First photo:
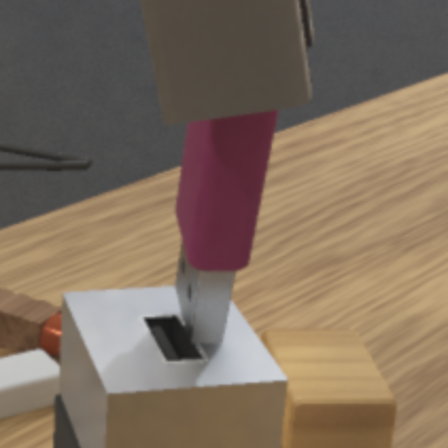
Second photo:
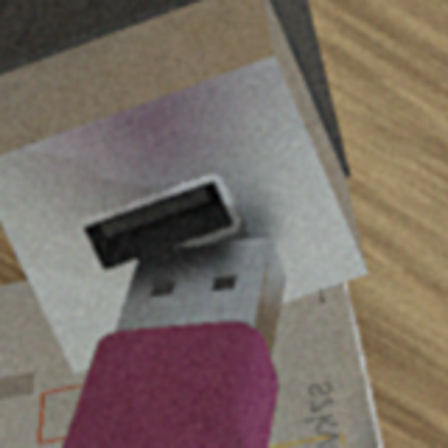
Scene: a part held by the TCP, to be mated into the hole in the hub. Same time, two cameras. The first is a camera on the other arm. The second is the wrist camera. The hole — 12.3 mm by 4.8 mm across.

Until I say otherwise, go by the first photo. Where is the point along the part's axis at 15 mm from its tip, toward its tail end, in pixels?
[213, 219]

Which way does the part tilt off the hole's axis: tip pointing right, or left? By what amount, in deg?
left, 4°

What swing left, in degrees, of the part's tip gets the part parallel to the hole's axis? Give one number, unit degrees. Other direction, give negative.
-4

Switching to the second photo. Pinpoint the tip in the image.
[212, 264]

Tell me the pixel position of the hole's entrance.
[158, 225]

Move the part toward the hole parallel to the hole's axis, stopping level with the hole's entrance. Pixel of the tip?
[211, 254]

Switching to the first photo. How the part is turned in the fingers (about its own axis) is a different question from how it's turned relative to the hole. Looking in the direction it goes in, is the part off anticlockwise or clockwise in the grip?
anticlockwise

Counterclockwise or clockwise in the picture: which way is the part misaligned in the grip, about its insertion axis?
counterclockwise

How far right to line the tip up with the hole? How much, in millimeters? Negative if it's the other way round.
-3.0

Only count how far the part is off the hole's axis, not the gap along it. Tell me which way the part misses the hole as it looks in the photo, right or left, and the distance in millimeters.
Right, 3.0 millimeters

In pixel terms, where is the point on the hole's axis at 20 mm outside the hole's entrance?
[182, 190]

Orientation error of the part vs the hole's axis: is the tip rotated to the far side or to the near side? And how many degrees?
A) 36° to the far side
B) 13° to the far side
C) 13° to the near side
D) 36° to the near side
B

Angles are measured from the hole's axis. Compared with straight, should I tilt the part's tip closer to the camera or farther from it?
Closer to the camera.

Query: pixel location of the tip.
[198, 314]

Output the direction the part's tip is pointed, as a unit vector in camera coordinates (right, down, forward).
[-0.09, 0.81, 0.58]

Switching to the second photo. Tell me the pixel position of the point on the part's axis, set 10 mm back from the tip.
[192, 345]

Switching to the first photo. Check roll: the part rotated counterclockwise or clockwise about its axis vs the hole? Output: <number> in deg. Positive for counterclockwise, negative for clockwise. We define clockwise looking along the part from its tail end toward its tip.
-6

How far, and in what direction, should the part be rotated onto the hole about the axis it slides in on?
6 degrees counterclockwise

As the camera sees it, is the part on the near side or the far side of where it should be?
the far side

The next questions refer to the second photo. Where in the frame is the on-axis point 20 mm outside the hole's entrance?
[163, 378]

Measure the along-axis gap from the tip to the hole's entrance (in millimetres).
1.5 mm

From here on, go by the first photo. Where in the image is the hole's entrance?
[172, 337]

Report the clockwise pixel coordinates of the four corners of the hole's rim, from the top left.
[142, 317], [177, 315], [204, 359], [166, 362]

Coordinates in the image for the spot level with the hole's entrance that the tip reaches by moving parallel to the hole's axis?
[197, 324]

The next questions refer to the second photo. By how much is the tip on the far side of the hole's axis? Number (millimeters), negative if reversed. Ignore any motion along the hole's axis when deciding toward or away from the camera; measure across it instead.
3.0

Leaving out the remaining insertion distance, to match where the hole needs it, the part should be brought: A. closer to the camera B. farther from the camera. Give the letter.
A

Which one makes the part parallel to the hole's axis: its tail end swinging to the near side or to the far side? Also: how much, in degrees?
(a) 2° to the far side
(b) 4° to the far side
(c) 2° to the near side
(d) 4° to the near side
d
